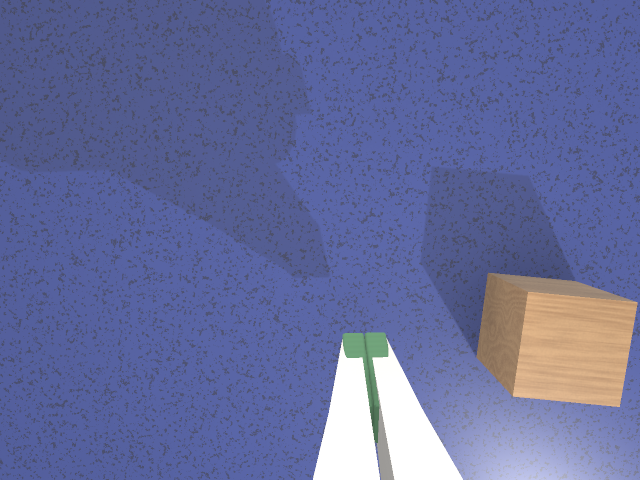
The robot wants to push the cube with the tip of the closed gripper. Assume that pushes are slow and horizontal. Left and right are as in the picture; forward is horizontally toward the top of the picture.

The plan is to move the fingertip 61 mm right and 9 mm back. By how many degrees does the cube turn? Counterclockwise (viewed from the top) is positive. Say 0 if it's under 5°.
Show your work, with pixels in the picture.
The push goes from (363, 349) to (524, 373).
In the picture, it goes mostly right.
The center of mass is at (547, 333). Projected to the push's height, it's at (561, 342).
The push's line passes below the center of mass.
Pushing right, below the center of mass, turns it counterclockwise.
Answer: 23
